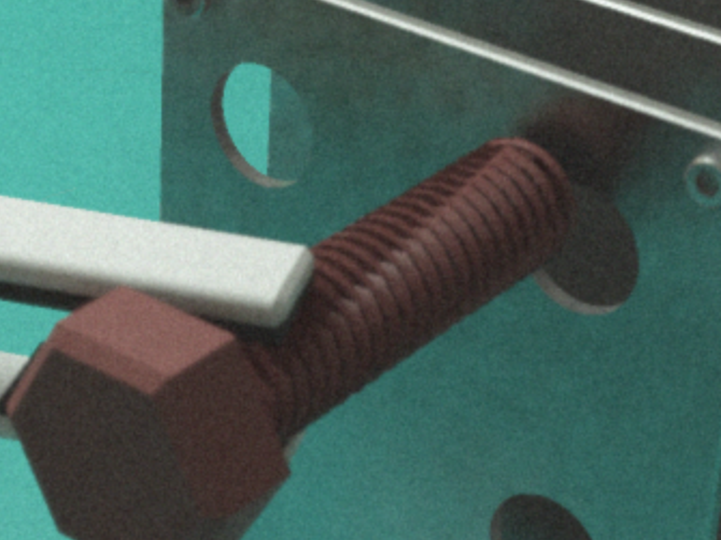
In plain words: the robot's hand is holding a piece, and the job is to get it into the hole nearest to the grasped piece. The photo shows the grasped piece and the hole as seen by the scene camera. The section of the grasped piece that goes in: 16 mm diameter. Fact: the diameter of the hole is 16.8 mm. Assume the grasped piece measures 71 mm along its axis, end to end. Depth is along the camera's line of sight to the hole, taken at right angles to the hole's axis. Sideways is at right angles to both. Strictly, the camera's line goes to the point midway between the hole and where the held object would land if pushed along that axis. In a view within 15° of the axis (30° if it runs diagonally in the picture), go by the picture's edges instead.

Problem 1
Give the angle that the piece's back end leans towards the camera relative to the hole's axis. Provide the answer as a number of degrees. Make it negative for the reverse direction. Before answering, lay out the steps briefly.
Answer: Tip at [523, 198]
50 mm back along its center line: [244, 376]
If it were straight, that would be at [251, 367]
The difference has a component of 10.1 px away from the camera
At about 6.61 px/mm, that's 10.1 / 6.61 = 1.5 mm
Its back end leans asin(1.5 / 50) = 2° that way, so its tip points towards the camera
So: -2

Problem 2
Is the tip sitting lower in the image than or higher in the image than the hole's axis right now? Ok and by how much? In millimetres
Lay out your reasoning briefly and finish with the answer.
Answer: Tip at [523, 198], hole at [577, 248]
Gap along the axis ≈ 3.9 mm
Pushed straight in, it lands at [542, 186]
Its miss has a component of 71.1 px up in the image
Scale that way ≈ 8.5 px/mm
Offset = 71.1 / 8.5 = 8.4 mm
So: 8.4 mm higher

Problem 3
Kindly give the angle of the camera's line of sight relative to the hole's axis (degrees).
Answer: 40

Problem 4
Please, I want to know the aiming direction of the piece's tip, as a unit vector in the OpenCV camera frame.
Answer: [0.60, -0.37, 0.71]
